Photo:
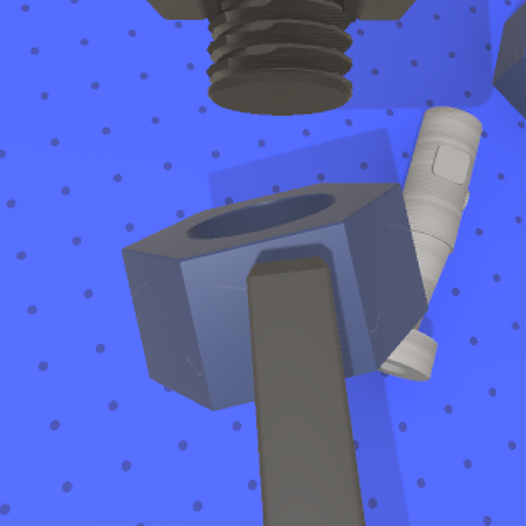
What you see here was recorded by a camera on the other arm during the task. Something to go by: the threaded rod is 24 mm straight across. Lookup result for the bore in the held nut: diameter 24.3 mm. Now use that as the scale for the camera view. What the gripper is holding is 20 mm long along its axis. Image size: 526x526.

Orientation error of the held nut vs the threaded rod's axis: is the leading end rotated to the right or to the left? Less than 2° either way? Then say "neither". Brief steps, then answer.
Leading end at (261, 215)
10 mm back along its center line: (276, 278)
If it were straight, that would be at (260, 281)
The difference has a component of 15.2 px to the right
At about 6.53 px/mm, that's 15.2 / 6.53 = 2.3 mm
Its back end leans asin(2.3 / 10) = 13° that way, so its leading end points to the left
So: Left

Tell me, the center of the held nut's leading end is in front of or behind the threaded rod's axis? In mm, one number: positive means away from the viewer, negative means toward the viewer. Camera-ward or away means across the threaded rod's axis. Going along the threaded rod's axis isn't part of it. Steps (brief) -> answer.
Leading end at (261, 215), threaded rod at (279, 99)
Gap along the axis ≈ 17.9 mm
Pushed straight on, it lands at (263, 102)
Its miss has a component of 3.1 px away from the viewer
Scale that way ≈ 1.53 px/mm
Offset = 3.1 / 1.53 = 2.0 mm
So: 2.0

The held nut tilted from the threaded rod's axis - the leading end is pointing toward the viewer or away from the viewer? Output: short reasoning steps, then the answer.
If it were straight, the held nut would be seen about 83° from end-on
It's seen about 100° from end-on
Its back end leans 100 - 83 = 17° away from the viewer, so its leading end points toward the viewer
So: Toward

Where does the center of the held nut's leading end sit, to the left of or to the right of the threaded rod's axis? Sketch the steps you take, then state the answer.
Leading end at (261, 215), threaded rod at (279, 99)
Gap along the axis ≈ 17.9 mm
Pushed straight on, it lands at (263, 102)
Its miss has a component of 16.2 px to the left
Scale that way ≈ 6.23 px/mm
Offset = 16.2 / 6.23 = 2.6 mm
So: Left

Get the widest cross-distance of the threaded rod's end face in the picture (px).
136 px

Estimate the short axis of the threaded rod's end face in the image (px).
34 px

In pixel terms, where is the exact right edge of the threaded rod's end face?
(347, 100)

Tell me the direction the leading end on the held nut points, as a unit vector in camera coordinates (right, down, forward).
[-0.22, -0.98, 0.01]

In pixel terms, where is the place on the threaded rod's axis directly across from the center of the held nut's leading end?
(278, 213)
